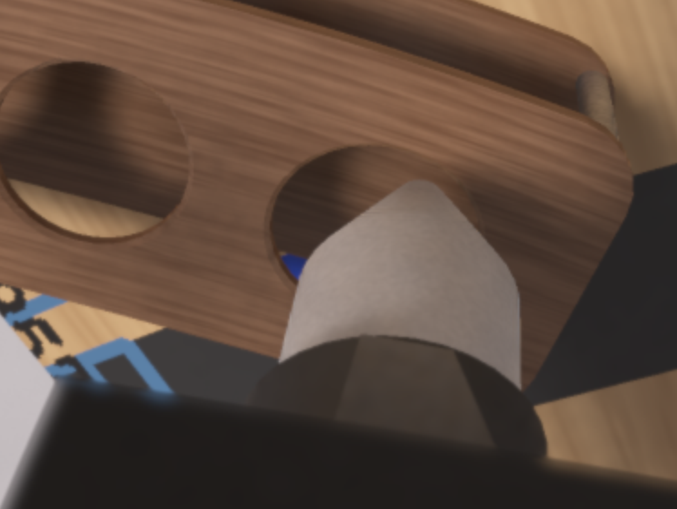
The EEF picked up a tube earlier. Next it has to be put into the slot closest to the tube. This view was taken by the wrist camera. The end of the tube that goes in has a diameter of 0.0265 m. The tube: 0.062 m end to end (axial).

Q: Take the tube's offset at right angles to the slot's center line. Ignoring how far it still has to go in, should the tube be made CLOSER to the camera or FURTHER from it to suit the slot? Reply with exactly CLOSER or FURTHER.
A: FURTHER
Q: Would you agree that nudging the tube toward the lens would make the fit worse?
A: Yes
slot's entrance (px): (373, 240)
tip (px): (420, 200)
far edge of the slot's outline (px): (362, 321)
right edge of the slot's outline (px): (478, 255)
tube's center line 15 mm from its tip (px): (412, 264)
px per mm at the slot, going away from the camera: 5.8
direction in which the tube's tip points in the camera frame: [0.05, -0.75, 0.66]
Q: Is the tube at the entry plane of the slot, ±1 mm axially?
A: yes
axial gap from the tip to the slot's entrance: 0.2 mm
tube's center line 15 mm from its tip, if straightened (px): (412, 263)
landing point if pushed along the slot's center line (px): (420, 199)
